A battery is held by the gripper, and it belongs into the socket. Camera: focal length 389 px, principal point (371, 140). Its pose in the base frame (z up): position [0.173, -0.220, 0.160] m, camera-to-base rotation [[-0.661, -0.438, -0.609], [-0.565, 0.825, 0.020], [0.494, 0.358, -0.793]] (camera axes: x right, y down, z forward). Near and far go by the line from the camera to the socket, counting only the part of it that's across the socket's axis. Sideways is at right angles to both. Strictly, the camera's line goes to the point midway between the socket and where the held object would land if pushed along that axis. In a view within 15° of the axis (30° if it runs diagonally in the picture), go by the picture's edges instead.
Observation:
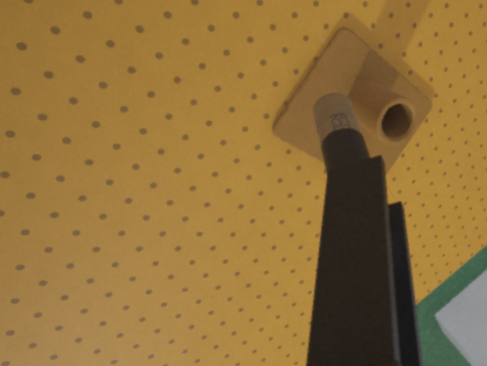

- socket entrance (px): (398, 121)
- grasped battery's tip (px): (332, 108)
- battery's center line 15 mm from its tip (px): (340, 135)
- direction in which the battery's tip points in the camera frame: [-0.24, -0.65, 0.72]
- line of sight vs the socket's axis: 39°
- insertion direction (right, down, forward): [-0.49, -0.36, 0.79]
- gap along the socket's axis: 4.7 mm
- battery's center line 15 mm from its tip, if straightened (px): (351, 122)
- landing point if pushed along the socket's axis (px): (327, 105)
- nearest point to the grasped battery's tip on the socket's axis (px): (405, 125)
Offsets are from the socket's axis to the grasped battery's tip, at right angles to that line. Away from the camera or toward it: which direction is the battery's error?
Toward the camera.
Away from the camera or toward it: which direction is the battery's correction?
Away from the camera.
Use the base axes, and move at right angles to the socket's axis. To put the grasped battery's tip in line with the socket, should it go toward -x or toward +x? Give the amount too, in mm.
32.7 mm -x
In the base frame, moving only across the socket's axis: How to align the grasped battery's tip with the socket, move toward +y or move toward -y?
-y
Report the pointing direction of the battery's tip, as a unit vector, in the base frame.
[0.01, -0.39, -0.92]
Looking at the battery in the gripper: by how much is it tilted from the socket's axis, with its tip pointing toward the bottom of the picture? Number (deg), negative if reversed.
-23
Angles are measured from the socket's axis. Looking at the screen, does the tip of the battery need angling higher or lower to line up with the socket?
Lower
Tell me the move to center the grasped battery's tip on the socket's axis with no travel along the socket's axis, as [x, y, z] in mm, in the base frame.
[-32.7, -11.0, 0.0]
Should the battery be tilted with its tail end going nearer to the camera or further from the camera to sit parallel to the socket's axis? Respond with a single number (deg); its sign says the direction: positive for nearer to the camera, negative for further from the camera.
-1
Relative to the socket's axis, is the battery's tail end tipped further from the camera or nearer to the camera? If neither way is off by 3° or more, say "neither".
neither
